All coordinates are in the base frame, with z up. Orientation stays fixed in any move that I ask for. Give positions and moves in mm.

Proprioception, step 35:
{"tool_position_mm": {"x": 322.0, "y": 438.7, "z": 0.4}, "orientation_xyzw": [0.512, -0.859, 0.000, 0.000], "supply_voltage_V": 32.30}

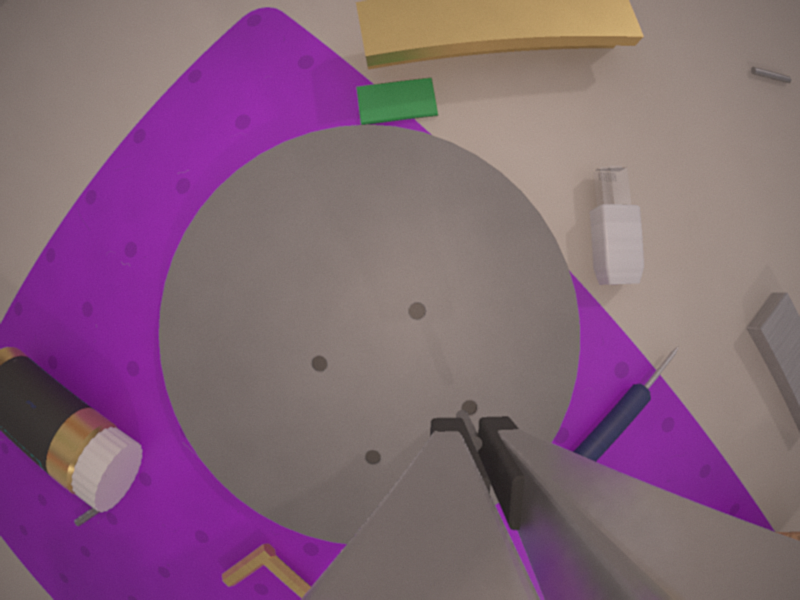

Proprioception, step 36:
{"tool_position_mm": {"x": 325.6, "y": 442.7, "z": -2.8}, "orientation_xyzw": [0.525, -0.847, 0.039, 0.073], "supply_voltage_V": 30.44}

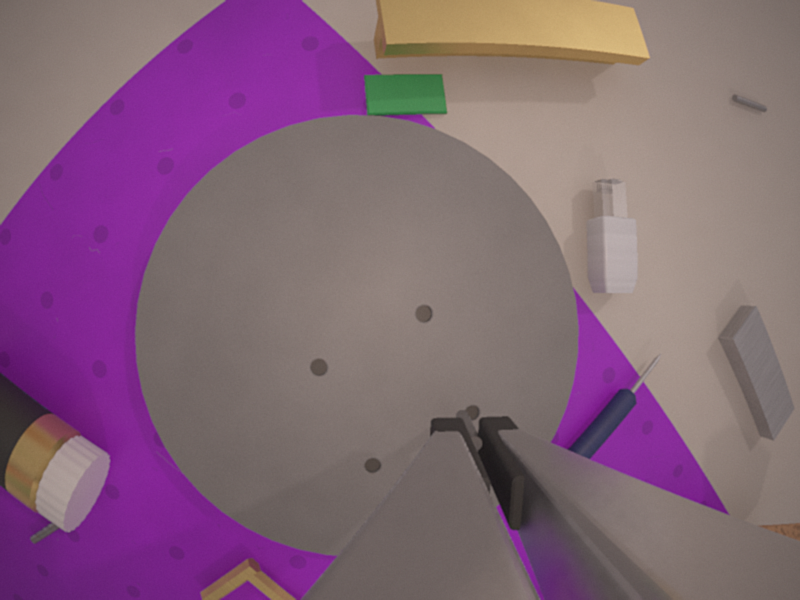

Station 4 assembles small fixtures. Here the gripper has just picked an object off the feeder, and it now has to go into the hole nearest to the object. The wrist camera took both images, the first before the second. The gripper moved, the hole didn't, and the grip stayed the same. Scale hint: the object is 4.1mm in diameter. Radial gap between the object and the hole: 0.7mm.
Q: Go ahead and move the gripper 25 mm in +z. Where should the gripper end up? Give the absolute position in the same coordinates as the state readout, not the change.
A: {"x": 325.6, "y": 442.7, "z": 22.2}
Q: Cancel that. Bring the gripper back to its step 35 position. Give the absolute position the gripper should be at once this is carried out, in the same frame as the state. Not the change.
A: {"x": 322.0, "y": 438.7, "z": 0.4}
